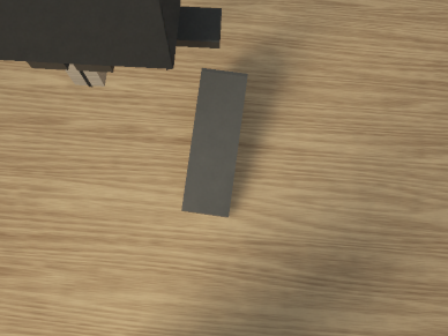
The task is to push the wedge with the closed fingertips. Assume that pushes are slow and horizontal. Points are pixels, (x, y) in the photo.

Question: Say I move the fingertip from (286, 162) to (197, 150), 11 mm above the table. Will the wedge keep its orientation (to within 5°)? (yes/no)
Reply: no

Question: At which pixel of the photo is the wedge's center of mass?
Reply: (217, 127)

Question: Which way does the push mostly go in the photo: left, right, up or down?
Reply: left
